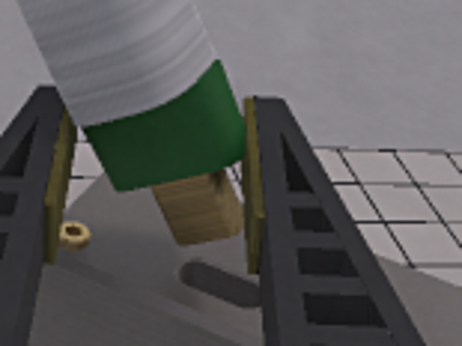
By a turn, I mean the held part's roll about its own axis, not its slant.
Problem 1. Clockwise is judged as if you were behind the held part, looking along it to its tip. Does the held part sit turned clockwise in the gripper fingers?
yes

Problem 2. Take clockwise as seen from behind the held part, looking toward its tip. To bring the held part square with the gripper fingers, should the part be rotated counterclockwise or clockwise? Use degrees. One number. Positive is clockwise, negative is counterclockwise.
-26
